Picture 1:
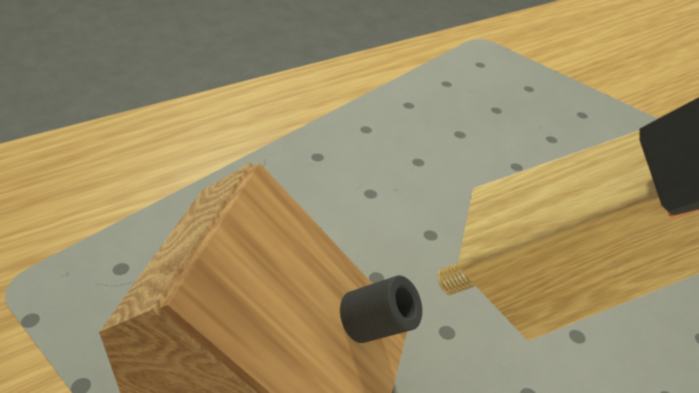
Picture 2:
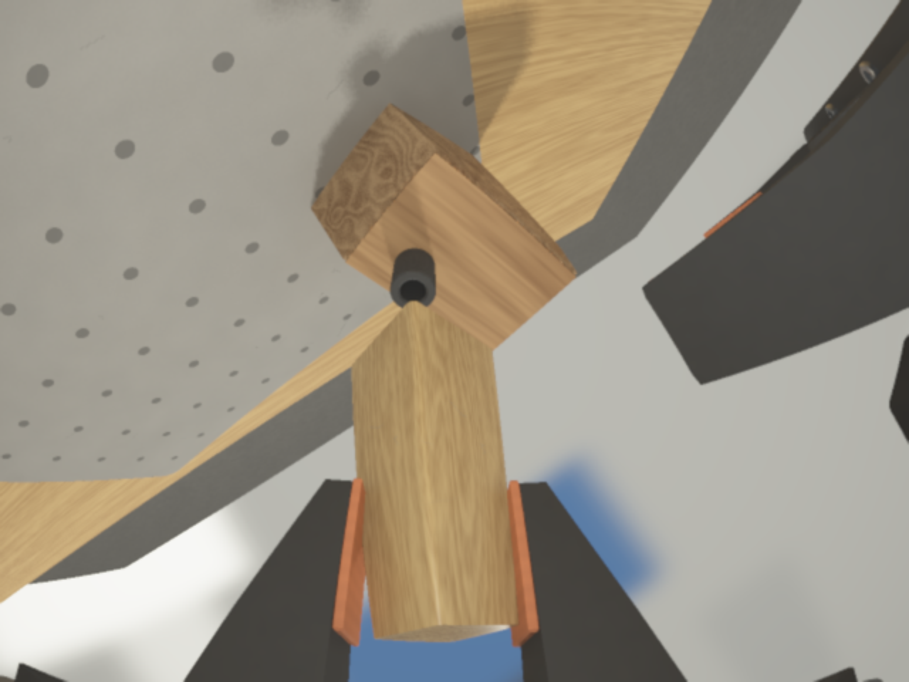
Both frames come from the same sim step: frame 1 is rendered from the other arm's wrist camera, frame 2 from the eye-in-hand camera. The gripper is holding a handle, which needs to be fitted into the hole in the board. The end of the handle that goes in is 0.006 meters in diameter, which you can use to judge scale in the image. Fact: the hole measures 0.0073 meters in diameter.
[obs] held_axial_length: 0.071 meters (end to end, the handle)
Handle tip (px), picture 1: [445, 282]
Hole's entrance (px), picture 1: [406, 301]
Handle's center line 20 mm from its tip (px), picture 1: [528, 251]
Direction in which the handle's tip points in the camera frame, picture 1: [-0.70, 0.38, 0.60]
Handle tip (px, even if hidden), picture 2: [419, 321]
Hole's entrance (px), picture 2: [412, 292]
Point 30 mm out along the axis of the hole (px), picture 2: [409, 365]
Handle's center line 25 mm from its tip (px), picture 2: [424, 397]
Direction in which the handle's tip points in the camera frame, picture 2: [-0.11, -0.63, 0.77]
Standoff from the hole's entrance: 12.1 mm
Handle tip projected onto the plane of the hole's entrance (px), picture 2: [419, 296]
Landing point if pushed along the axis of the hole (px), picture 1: [400, 295]
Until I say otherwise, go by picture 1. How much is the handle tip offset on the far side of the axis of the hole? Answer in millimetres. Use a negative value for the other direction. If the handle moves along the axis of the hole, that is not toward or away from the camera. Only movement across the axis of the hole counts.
-1.6
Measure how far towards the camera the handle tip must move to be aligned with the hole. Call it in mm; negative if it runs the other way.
-1.6
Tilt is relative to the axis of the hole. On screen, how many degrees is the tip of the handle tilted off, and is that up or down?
3°, down
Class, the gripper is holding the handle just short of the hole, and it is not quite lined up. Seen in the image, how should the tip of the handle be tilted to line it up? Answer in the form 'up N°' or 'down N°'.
up 3°
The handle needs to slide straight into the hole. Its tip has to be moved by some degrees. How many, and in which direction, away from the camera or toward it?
3 degrees, toward the camera.
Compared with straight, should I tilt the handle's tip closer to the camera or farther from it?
Closer to the camera.
